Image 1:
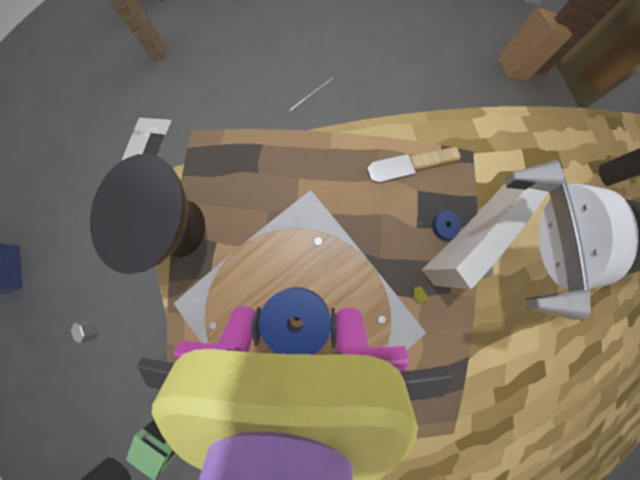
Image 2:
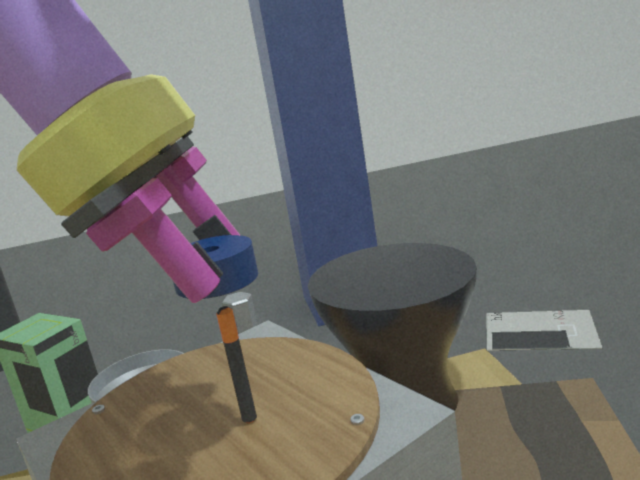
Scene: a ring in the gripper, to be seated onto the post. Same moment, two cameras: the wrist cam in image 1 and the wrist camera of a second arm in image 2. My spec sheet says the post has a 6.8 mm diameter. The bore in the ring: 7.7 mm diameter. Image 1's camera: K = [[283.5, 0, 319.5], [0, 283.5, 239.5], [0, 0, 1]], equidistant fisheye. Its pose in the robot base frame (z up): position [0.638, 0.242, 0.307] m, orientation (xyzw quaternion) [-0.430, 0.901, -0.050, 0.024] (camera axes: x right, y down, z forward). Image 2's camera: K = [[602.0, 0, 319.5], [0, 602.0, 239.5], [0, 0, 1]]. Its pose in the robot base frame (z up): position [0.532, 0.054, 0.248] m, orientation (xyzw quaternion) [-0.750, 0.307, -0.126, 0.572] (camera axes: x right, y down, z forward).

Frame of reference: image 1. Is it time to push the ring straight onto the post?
Yes. It's lined up and straight, so guide it straight on.
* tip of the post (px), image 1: [299, 316]
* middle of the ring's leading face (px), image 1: [297, 319]
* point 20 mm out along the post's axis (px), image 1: [296, 322]
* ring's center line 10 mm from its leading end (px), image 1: [295, 323]
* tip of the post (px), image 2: [223, 308]
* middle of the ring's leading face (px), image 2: [217, 281]
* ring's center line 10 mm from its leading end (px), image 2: [212, 258]
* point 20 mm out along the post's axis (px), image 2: [212, 263]
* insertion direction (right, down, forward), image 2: [0.16, 0.94, 0.31]
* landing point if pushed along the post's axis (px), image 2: [223, 308]
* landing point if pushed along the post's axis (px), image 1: [299, 316]
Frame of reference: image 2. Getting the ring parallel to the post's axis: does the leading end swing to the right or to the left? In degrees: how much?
0°
